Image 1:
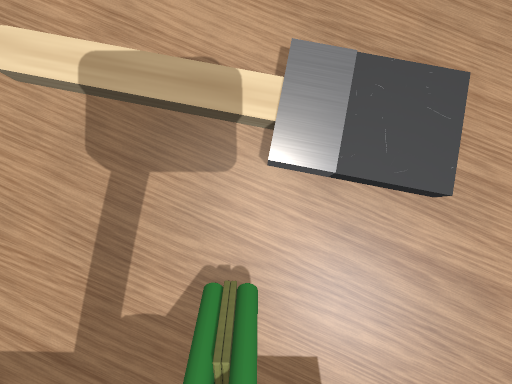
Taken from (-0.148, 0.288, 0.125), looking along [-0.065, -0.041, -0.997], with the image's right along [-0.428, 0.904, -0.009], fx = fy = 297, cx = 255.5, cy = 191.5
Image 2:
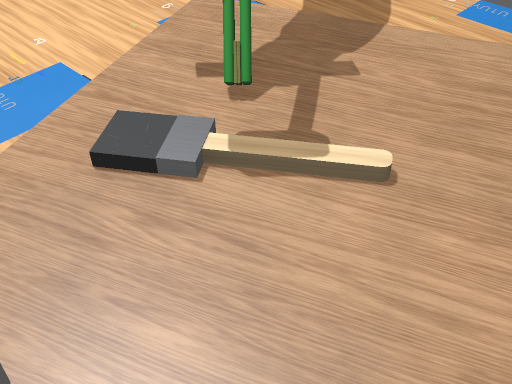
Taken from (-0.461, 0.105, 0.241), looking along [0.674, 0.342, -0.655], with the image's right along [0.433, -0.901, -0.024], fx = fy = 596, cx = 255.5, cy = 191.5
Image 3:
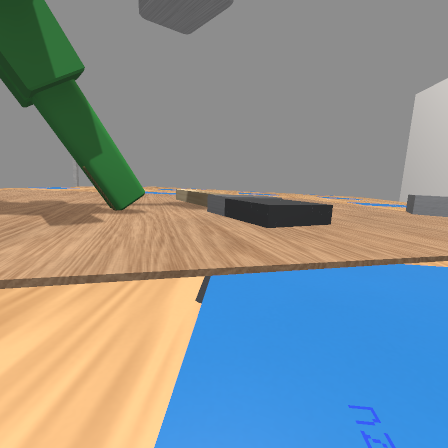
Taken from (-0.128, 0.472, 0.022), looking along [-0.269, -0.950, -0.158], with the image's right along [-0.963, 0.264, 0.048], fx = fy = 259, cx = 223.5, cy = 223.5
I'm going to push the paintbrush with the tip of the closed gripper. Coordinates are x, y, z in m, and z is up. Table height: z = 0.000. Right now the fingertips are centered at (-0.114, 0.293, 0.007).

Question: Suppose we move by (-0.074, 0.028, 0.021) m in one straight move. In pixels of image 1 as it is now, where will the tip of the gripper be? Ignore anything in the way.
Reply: (400, 145)

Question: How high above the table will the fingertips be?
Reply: 0.028 m

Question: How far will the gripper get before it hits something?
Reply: All the way

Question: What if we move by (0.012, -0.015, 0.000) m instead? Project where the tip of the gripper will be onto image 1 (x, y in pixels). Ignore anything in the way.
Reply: (182, 310)

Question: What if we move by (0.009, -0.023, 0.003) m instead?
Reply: (165, 298)

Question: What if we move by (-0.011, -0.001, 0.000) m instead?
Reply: (241, 272)

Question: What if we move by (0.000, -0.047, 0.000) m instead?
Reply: (124, 247)

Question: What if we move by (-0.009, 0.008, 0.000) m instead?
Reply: (259, 288)
